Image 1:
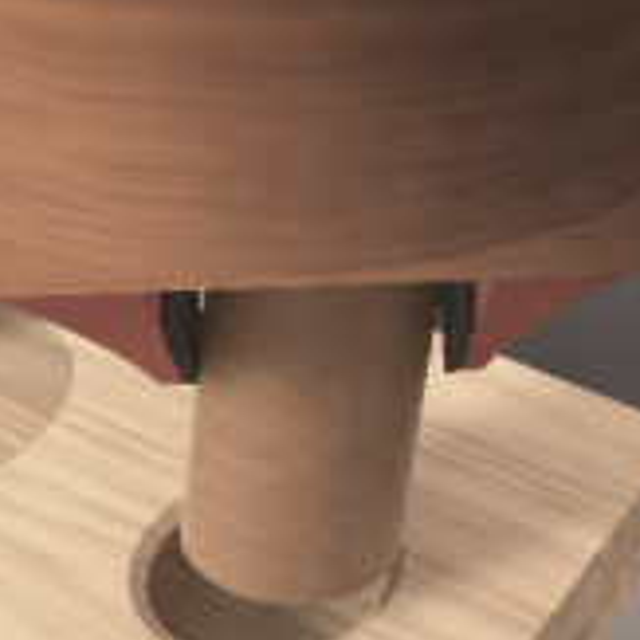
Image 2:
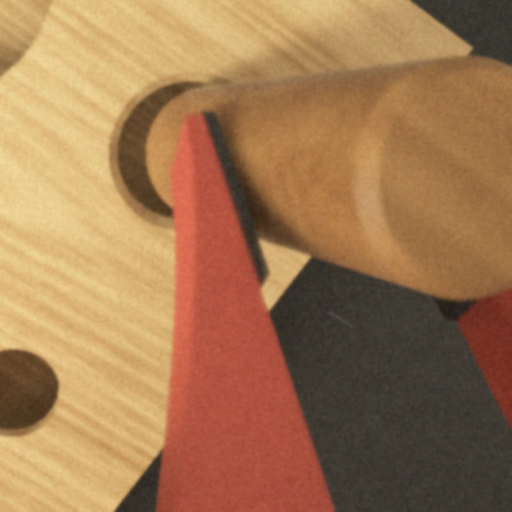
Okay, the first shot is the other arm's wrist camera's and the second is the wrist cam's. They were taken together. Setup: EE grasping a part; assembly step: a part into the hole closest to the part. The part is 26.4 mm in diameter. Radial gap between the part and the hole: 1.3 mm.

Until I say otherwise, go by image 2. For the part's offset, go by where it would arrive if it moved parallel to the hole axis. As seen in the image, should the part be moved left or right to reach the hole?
Left
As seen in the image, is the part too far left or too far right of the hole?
Too far right
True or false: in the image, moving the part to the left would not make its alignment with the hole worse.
True
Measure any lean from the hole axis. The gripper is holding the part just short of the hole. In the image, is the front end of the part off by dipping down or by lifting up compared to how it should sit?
down
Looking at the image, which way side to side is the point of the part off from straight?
Left
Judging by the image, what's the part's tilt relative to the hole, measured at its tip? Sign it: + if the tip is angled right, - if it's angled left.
-7°
